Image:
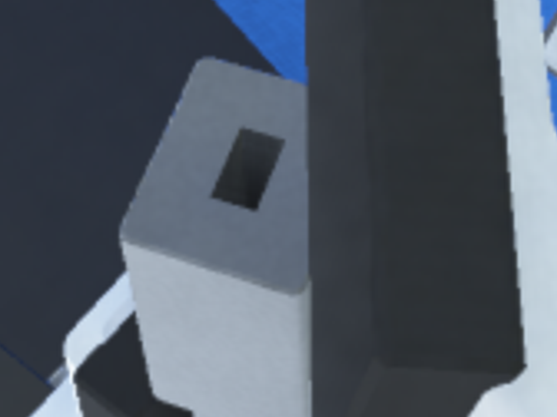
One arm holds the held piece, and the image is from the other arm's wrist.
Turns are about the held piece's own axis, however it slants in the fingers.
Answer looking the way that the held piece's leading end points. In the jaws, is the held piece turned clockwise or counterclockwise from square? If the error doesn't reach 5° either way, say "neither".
clockwise
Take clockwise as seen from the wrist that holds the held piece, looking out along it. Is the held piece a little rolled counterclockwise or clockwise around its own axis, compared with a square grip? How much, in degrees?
18° clockwise
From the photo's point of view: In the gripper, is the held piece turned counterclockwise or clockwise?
counterclockwise
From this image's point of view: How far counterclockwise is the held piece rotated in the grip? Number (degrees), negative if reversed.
18
